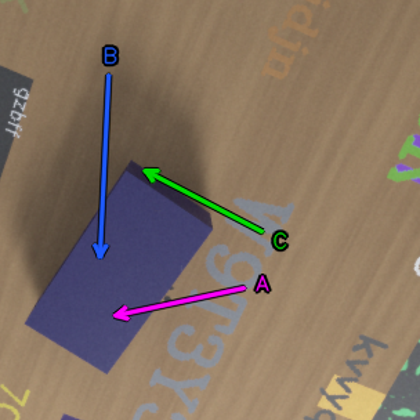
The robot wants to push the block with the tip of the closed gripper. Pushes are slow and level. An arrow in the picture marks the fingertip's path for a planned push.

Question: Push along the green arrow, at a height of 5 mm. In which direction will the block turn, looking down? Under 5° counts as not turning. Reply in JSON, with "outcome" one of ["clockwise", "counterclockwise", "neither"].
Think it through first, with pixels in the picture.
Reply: The push goes from [262, 231] to [145, 170].
In the picture, it goes mostly left.
The center of mass is at [119, 267]. Projected to the push's height, it's at [120, 261].
The push's line passes above the center of mass.
Pushing left, above the center of mass, turns it counterclockwise.
Answer: {"outcome": "counterclockwise"}
